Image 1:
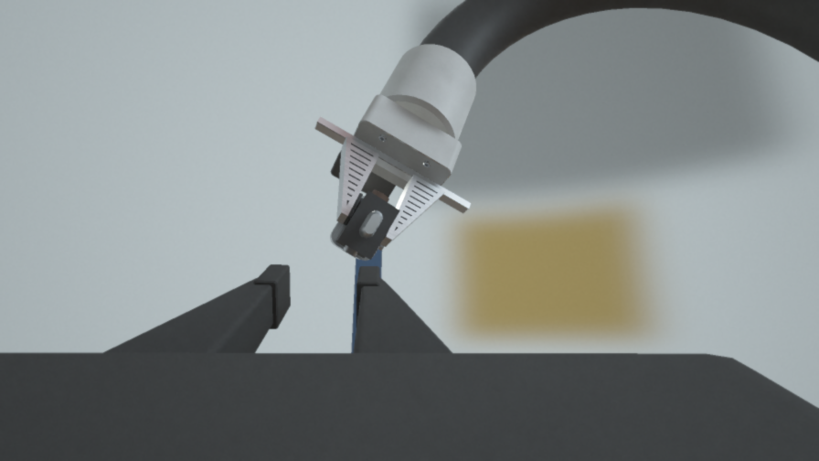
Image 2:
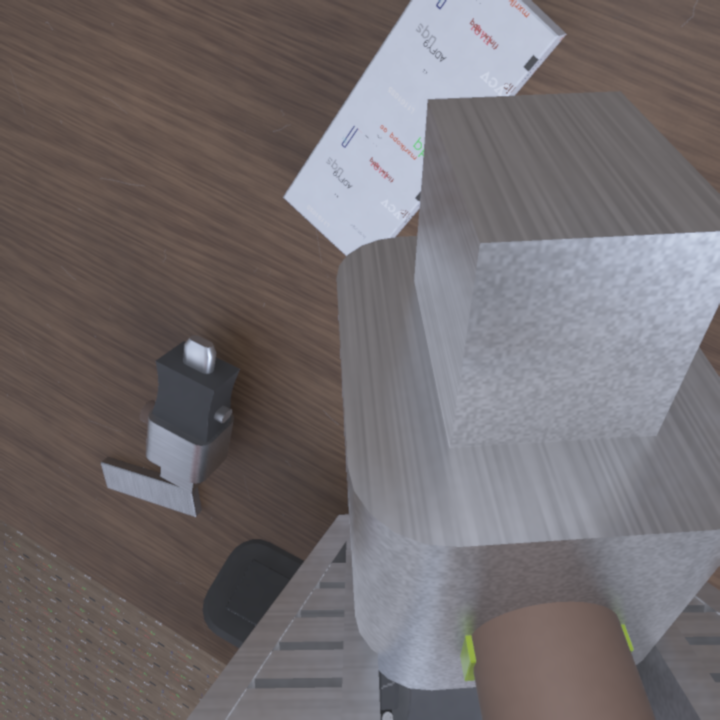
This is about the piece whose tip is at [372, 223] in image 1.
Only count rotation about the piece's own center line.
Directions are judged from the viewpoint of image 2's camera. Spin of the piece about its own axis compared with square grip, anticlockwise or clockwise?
Anticlockwise

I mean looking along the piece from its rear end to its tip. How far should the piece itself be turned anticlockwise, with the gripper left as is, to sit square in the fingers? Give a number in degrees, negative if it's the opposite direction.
-3
